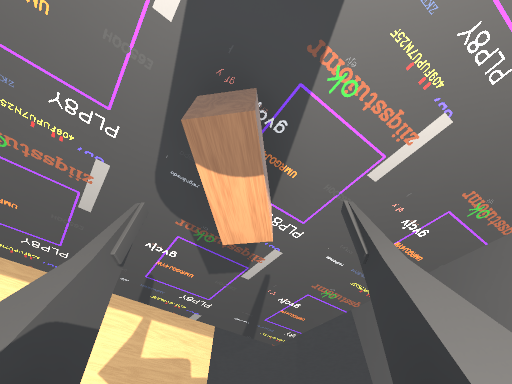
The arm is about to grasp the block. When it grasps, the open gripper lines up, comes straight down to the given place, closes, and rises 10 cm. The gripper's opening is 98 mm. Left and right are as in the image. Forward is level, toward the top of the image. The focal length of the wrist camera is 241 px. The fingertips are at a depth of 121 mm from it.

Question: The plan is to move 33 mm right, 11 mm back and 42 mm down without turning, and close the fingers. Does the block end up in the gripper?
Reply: No

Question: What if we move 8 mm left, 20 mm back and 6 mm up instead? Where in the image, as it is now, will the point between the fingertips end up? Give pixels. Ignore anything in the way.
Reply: (229, 241)

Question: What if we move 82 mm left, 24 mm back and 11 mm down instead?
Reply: (110, 222)

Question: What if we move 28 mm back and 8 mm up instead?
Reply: (244, 254)

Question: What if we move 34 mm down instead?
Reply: (246, 169)
